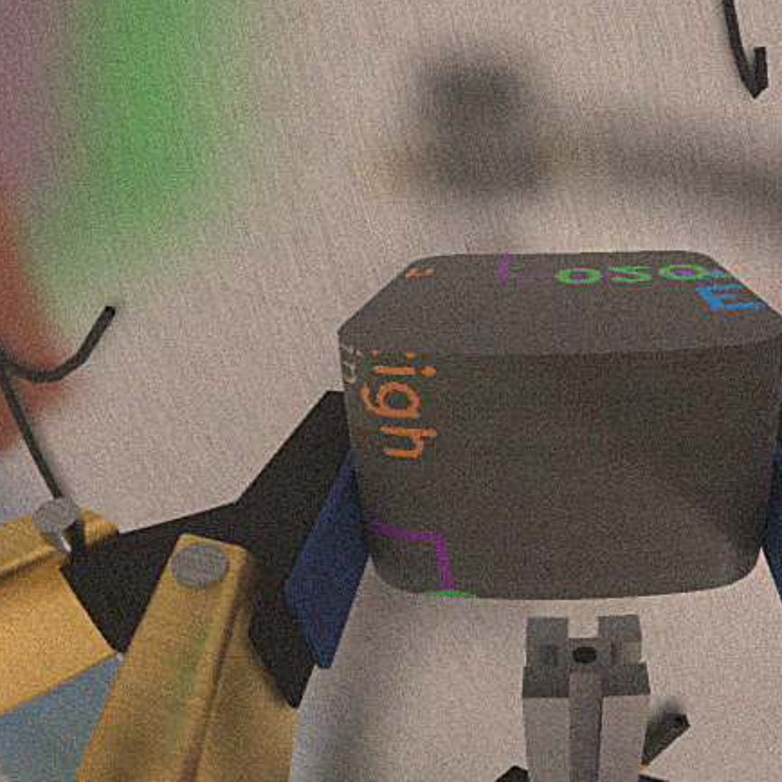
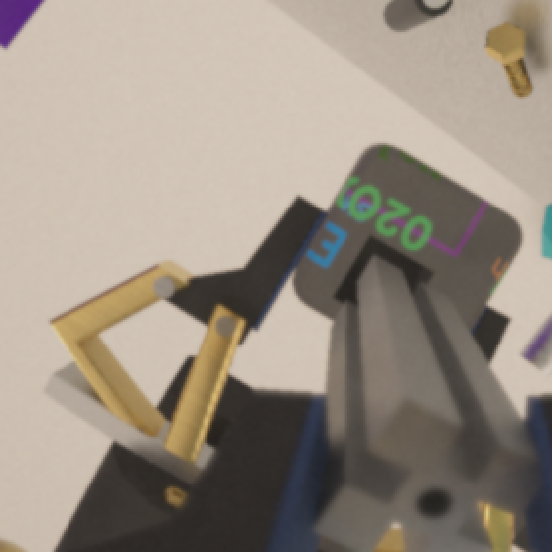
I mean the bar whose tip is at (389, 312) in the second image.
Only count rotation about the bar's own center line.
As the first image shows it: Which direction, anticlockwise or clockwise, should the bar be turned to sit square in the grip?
Clockwise
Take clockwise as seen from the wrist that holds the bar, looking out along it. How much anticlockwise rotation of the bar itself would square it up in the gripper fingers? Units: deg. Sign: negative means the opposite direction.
31
